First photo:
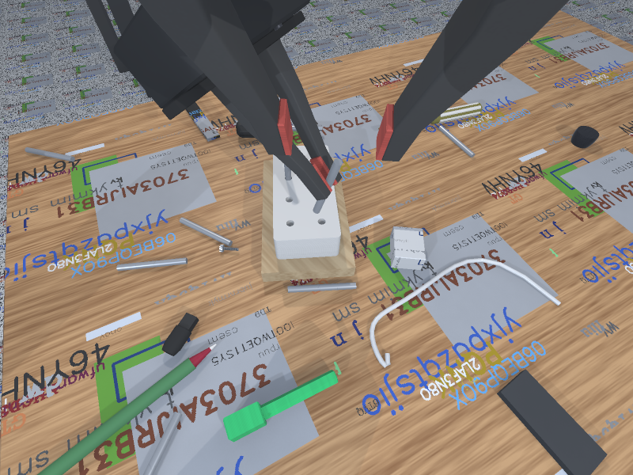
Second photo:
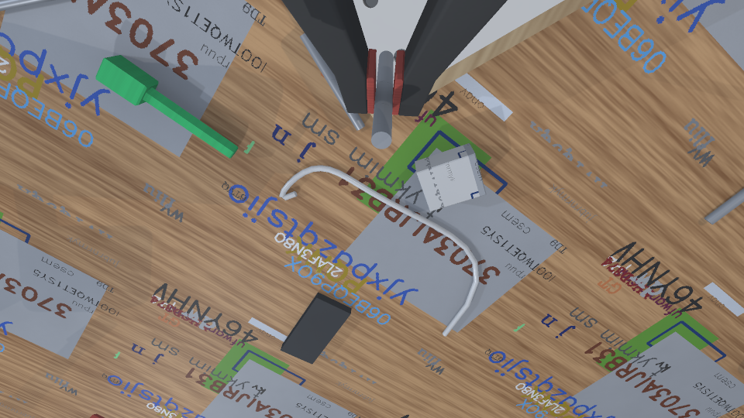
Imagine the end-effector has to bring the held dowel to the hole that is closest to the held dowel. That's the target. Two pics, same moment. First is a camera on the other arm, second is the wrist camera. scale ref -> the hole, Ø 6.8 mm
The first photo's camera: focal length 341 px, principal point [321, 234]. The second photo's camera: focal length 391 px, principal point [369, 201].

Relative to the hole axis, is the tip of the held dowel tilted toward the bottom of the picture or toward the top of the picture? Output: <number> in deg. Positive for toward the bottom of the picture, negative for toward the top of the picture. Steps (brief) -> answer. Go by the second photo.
Tip at [386, 58]
50 mm back along its center line: [382, 121]
If it were straight, that would be at [384, 79]
The difference has a component of 42.6 px toward the bottom of the picture
At about 3.33 px/mm, that's 42.6 / 3.33 = 12.8 mm
Its back end leans asin(12.8 / 50) = 15° that way, so its tip points toward the top of the picture
So: -15
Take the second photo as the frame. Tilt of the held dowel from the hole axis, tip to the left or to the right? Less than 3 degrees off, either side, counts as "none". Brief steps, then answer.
Tip at [386, 58]
50 mm back along its center line: [382, 121]
If it were straight, that would be at [384, 79]
The difference has a component of 1.5 px to the left
At about 3.31 px/mm, that's 1.5 / 3.31 = 0.5 mm
Its back end leans asin(0.5 / 50) = 1° that way, so its tip points to the right
So: none
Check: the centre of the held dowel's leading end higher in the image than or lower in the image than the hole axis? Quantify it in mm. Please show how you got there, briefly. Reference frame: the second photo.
Tip at [386, 58], hole at [401, 56]
Gap along the axis ≈ 21.0 mm
Pushed straight in, it lands at [386, 52]
Its miss has a component of 4.7 px toward the top of the picture
Scale that way ≈ 2.33 px/mm
Offset = 4.7 / 2.33 = 2.0 mm
So: Higher, 2.0 mm
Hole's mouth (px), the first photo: [321, 221]
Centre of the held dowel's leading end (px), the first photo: [316, 210]
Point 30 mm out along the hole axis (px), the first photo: [322, 198]
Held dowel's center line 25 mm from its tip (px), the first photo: [324, 192]
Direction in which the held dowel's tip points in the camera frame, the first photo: [-0.25, 0.46, 0.85]
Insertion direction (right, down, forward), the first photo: [-0.02, 0.59, 0.81]
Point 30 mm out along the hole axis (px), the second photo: [403, 66]
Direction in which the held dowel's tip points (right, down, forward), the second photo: [0.06, -0.67, 0.74]
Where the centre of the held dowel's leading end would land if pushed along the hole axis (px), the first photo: [316, 226]
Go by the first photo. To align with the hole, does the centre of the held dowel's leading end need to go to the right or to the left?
Right
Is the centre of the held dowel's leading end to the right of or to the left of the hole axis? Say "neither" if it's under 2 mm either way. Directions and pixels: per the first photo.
Left
